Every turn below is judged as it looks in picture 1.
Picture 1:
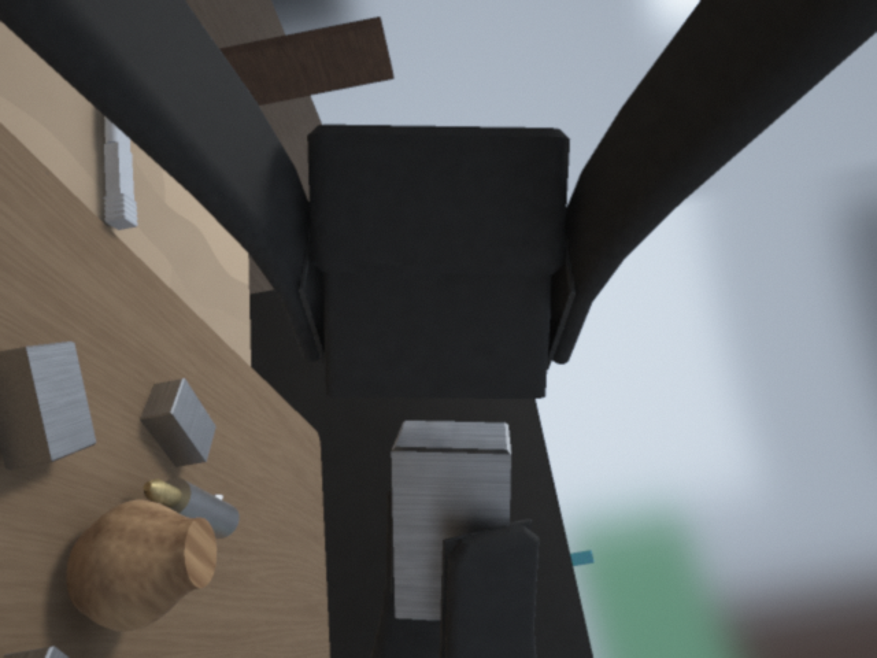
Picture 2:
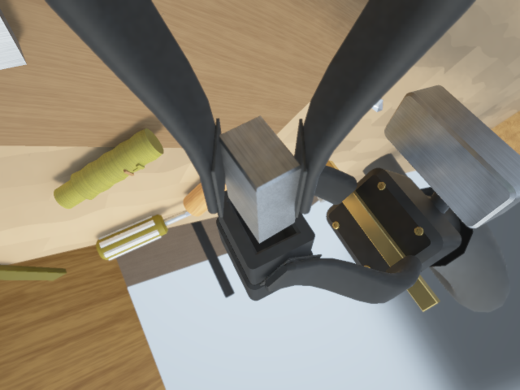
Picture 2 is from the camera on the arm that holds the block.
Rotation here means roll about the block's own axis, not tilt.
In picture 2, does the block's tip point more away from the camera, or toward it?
away
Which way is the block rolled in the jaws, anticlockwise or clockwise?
clockwise
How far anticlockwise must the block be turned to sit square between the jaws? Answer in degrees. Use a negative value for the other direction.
32.0
